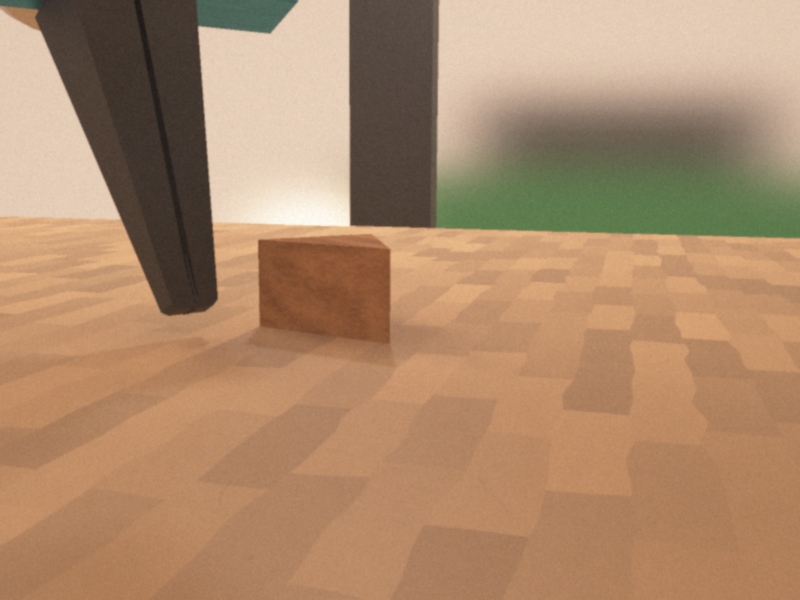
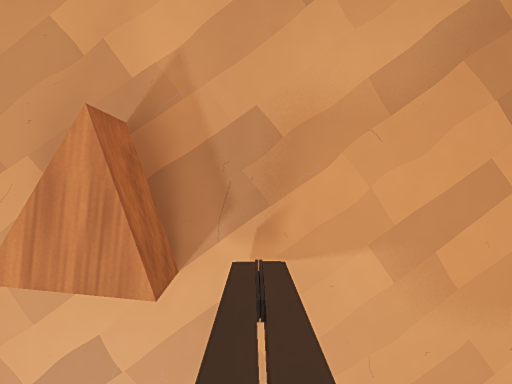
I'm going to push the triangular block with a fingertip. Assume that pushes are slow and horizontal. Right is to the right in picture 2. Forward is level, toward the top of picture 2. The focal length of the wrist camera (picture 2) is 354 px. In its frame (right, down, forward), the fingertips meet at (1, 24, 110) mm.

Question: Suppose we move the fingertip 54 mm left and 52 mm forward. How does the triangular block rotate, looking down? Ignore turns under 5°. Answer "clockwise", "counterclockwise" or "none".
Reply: counterclockwise

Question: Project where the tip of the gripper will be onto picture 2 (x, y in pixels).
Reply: (78, 98)

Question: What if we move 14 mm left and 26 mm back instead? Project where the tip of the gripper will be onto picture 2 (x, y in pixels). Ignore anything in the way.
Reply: (212, 351)

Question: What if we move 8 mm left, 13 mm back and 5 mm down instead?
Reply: (232, 304)
